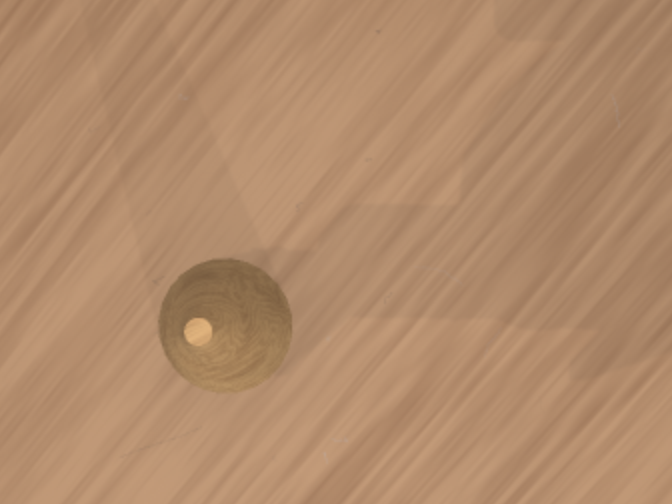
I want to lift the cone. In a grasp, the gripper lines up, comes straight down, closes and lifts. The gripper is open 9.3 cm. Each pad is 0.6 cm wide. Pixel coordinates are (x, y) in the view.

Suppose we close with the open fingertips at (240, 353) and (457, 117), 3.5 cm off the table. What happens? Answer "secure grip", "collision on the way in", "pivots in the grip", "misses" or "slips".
collision on the way in
